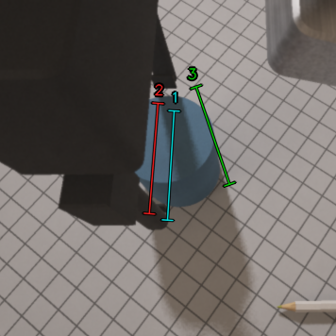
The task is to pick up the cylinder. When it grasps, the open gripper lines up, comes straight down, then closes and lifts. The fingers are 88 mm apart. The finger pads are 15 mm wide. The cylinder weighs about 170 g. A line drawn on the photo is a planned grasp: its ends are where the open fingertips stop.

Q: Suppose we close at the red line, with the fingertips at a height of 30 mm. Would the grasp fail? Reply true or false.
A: false
